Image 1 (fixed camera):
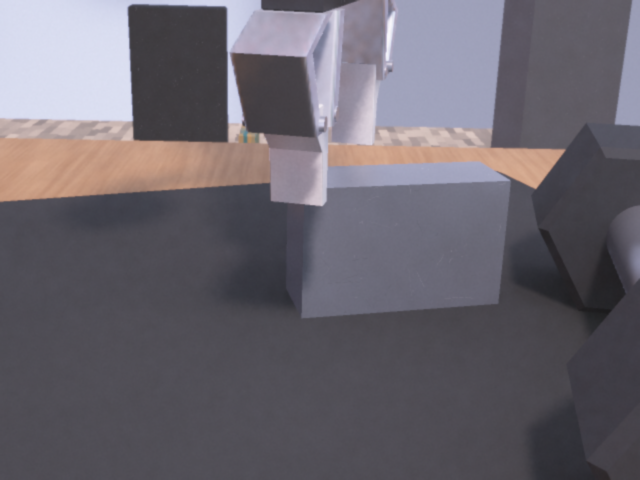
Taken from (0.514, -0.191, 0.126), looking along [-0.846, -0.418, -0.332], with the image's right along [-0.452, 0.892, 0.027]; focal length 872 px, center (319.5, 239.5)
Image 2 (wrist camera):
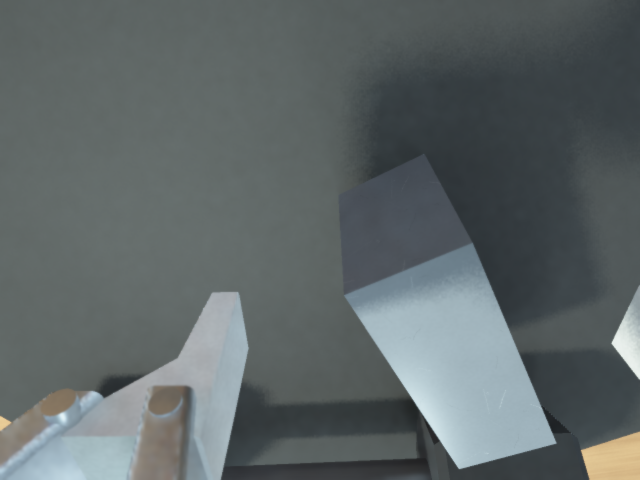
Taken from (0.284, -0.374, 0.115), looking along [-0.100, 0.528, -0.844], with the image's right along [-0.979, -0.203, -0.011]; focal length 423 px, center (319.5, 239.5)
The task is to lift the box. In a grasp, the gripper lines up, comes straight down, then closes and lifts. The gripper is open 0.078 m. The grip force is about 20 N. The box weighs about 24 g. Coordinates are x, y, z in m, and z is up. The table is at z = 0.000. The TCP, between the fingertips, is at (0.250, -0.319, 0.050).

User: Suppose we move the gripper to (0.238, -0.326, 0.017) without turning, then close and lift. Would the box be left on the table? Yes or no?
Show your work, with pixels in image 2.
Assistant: Open fingertips: (311, 225) and (607, 219)
Their height above the table: 0.017 m
Way in: clear.
The fingers overlap it by 0.030 m from their tips.
Width at the pads: 0.032 m
Once gripped, the pads press on it about 5° from head-on.
Weight: about 24 g
Center of mass: (441, 312), 0.030 m horizontally from the middle of where it's gripped
The pads can hold that.
Answer: No

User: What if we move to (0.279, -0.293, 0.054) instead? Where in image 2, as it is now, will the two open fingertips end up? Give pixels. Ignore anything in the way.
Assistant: (99, 398) and (449, 394)

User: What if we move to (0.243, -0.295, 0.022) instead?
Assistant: (274, 320) and (541, 316)

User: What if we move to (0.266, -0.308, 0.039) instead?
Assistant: (179, 312) and (507, 306)

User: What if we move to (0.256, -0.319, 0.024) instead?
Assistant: (239, 249) and (545, 243)

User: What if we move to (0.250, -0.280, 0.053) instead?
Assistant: (224, 445) and (539, 442)

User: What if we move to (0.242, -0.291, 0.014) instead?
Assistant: (279, 311) and (529, 307)
